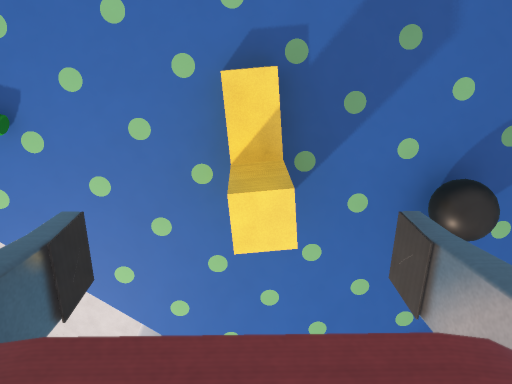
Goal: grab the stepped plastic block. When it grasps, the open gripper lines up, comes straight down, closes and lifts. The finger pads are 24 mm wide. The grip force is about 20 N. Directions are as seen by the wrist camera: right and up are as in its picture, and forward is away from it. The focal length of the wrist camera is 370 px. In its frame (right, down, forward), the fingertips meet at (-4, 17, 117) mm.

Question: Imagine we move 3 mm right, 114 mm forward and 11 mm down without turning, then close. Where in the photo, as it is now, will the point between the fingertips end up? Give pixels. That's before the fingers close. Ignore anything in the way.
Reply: (254, 237)

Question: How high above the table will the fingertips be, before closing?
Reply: 30 mm

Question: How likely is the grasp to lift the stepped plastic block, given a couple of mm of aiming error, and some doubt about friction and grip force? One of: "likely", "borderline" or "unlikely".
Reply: borderline
